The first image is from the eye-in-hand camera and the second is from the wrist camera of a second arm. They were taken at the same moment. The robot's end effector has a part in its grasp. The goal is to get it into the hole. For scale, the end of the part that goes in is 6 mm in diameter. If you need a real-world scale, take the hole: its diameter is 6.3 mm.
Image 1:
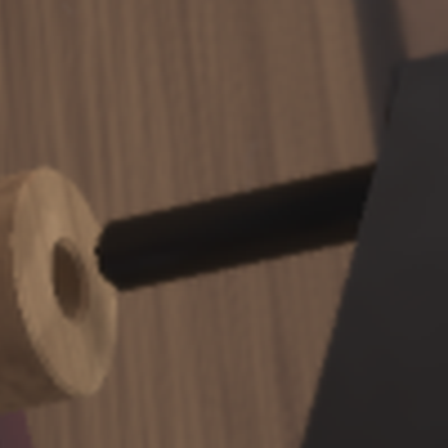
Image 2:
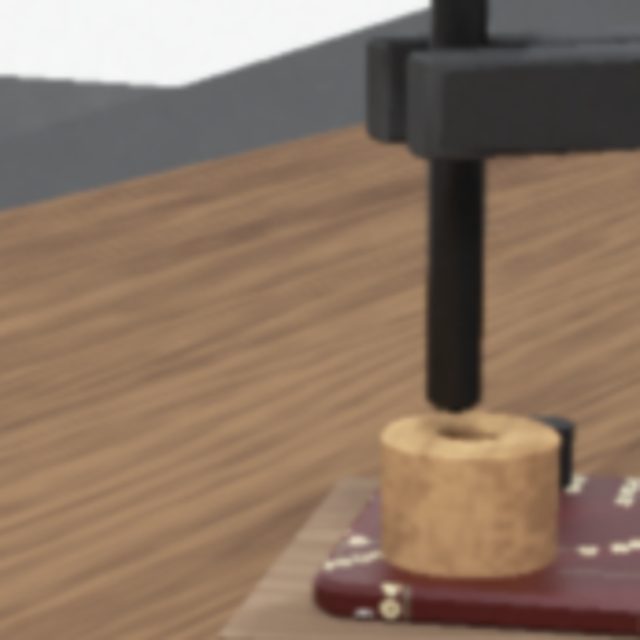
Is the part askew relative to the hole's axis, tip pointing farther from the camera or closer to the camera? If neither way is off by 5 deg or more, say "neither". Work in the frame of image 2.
neither
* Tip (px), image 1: (105, 259)
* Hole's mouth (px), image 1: (70, 280)
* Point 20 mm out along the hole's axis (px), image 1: (301, 230)
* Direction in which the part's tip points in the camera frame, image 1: [-0.96, 0.23, 0.18]
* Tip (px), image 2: (453, 409)
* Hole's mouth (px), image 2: (470, 433)
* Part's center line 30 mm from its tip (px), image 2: (457, 112)
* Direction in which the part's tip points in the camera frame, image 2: [-0.02, 0.90, 0.43]
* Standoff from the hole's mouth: 3 mm
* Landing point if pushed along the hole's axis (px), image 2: (453, 434)
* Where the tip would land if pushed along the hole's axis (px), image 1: (75, 265)
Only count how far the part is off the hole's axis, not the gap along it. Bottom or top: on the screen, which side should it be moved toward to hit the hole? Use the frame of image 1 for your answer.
bottom
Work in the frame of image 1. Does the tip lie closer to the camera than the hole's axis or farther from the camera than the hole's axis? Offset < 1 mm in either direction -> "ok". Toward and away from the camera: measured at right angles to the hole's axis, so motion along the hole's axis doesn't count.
Farther
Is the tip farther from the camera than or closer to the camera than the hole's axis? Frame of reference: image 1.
Farther
